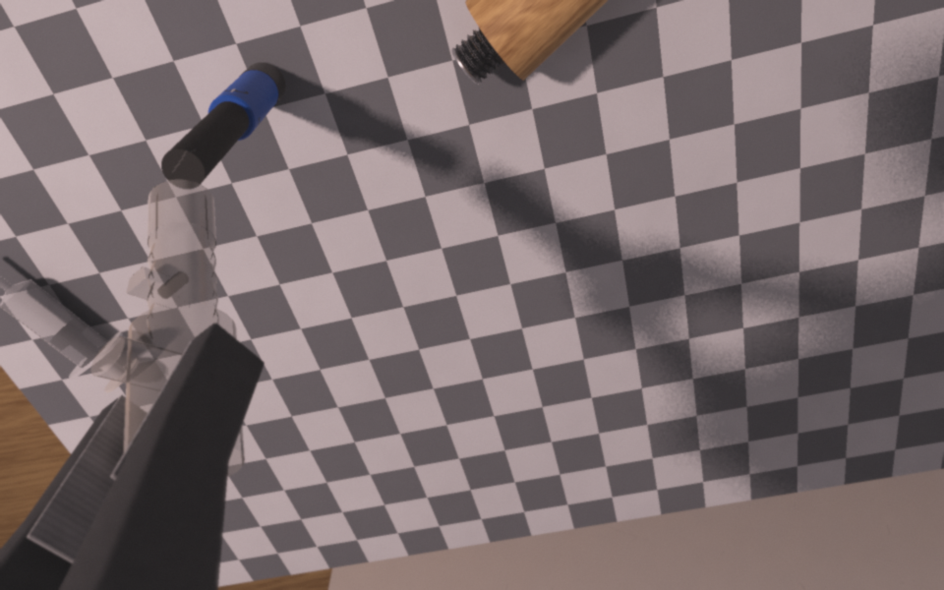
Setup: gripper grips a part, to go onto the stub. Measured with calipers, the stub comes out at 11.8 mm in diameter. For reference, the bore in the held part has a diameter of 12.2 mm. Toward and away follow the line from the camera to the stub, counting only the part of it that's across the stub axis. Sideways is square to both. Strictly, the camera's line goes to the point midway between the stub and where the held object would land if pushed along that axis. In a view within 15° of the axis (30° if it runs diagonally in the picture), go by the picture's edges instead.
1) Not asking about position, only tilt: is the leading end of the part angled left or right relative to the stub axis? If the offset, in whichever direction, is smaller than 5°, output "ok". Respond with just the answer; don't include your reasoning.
Left
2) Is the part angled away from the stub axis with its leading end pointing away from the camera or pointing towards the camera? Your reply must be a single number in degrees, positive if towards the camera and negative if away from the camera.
6
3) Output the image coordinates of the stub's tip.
(183, 169)
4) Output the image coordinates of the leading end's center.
(181, 200)
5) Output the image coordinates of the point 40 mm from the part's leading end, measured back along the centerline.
(183, 327)
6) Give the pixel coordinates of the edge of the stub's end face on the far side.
(170, 183)
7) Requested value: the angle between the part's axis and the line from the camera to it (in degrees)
46°
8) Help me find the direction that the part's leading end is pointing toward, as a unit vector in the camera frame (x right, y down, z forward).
[-0.24, -0.81, 0.54]
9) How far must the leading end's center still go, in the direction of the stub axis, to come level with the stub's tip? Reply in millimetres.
13.4 mm
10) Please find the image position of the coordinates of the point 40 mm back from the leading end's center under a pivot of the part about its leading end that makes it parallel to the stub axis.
(113, 279)
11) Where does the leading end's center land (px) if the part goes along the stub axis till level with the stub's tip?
(199, 180)
